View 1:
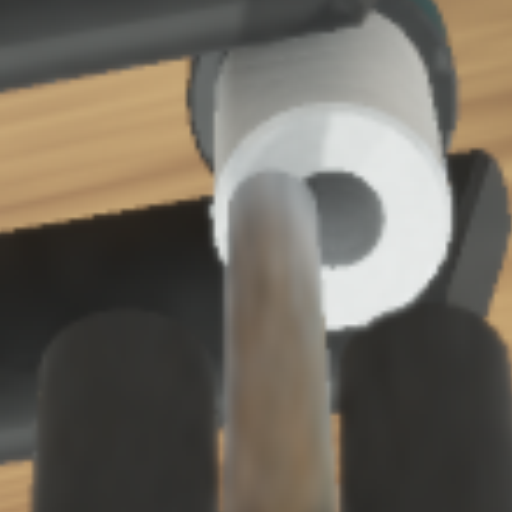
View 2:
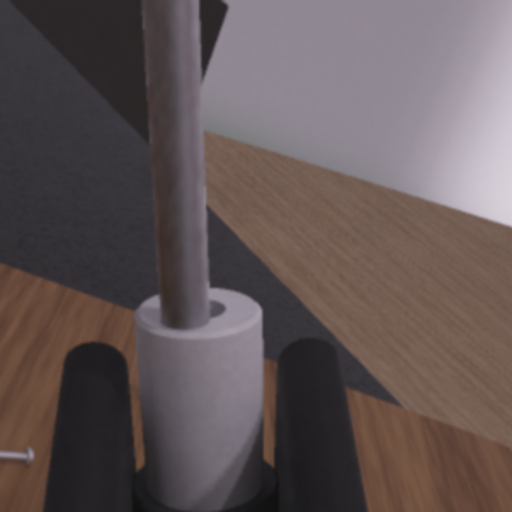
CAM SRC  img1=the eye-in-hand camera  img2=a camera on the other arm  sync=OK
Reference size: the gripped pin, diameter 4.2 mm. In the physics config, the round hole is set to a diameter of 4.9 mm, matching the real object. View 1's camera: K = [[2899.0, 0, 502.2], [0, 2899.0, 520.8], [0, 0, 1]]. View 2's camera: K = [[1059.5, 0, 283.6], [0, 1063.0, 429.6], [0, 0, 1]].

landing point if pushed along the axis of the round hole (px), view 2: (185, 321)
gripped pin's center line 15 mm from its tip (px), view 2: (176, 141)
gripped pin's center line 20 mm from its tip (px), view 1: (277, 385)
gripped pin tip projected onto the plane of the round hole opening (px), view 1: (272, 212)
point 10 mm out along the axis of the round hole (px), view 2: (193, 196)
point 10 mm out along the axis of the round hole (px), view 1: (339, 299)
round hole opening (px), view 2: (198, 309)
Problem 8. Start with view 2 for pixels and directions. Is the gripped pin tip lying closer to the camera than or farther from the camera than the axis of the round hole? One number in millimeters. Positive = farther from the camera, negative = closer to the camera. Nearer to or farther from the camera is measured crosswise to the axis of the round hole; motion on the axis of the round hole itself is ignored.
-2.6
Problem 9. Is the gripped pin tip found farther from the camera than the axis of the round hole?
no
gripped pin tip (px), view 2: (185, 320)
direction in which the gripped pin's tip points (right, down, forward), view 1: [-0.08, -0.44, 0.89]
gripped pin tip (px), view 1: (272, 213)
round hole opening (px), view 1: (333, 219)
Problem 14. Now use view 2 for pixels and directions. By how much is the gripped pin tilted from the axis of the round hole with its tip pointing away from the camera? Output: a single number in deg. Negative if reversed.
0
